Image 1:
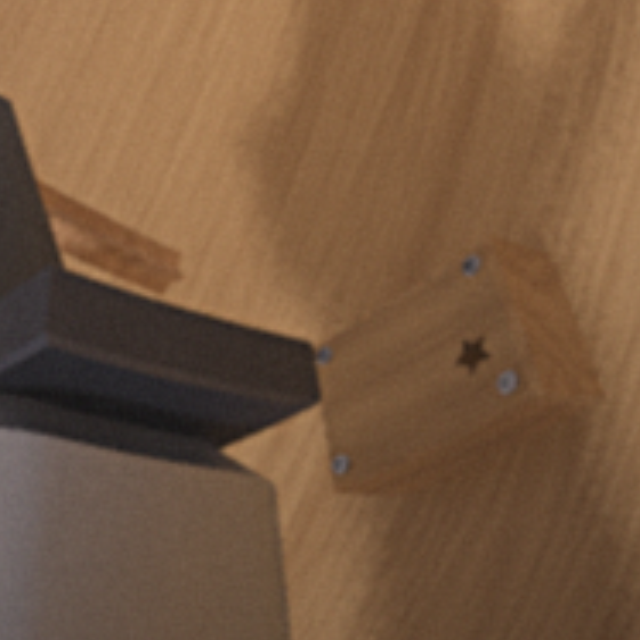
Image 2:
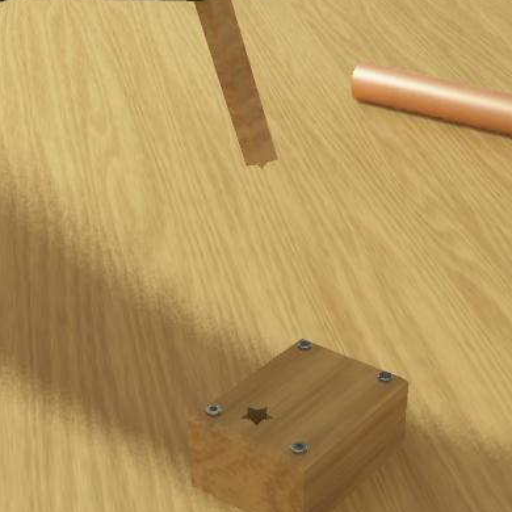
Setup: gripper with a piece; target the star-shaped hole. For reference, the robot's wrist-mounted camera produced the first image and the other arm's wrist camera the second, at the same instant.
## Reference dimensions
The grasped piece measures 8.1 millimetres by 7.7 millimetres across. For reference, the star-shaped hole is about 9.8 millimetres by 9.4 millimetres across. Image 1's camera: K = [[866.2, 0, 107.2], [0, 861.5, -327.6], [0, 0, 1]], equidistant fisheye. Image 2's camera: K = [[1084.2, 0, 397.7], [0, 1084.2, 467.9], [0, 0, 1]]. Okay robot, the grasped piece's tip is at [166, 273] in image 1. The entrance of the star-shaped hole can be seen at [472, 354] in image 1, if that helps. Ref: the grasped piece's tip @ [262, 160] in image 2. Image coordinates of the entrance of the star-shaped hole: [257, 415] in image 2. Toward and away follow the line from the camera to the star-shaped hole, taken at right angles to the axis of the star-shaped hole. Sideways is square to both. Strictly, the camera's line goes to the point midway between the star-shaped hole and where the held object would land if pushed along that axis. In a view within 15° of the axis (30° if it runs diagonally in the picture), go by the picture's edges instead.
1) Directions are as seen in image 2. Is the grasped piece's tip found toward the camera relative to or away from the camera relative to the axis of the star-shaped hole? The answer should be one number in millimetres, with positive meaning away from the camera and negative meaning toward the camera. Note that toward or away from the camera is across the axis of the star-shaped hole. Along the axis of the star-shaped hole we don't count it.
-0.5
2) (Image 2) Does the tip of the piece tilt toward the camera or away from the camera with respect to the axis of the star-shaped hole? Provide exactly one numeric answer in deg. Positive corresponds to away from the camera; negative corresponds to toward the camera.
8.2
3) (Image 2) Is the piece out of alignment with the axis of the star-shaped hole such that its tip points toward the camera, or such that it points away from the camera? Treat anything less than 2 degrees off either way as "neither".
away
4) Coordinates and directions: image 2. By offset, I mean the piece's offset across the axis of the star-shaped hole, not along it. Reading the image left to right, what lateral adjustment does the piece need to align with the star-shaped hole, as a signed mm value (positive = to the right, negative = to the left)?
-2.3 mm
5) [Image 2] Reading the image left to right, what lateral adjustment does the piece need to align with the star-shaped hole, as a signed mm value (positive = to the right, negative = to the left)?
-2.3 mm
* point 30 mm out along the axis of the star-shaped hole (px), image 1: [376, 336]
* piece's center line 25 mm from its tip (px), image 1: [62, 224]
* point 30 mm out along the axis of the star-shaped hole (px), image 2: [255, 326]
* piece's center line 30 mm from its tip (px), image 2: [227, 45]
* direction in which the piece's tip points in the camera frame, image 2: [0.17, 0.67, 0.73]
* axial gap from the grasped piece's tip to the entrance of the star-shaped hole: 77.9 mm
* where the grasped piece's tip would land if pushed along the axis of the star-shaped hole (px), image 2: [264, 416]
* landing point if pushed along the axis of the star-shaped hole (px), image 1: [466, 348]
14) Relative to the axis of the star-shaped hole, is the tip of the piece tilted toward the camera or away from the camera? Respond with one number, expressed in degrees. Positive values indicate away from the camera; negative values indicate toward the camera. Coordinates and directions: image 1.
16.4
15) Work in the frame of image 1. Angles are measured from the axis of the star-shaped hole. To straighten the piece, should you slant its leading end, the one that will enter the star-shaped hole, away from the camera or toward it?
toward
